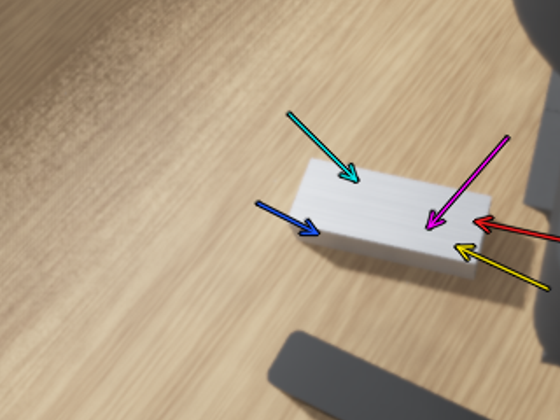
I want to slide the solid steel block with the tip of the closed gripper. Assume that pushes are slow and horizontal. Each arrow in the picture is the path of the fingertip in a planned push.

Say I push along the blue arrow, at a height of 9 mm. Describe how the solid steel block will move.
It slides, and turns counterclockwise by about 10° (seen from above).
